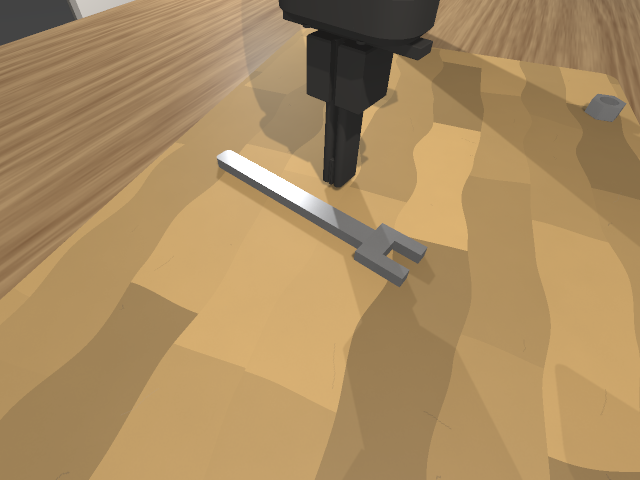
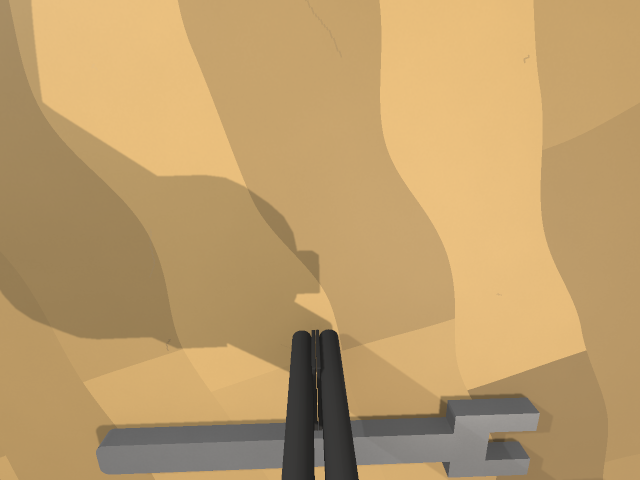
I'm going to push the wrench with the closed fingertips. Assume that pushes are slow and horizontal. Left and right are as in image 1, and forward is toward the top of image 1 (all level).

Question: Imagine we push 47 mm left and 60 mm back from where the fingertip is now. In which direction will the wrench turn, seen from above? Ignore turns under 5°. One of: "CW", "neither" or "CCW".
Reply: CCW
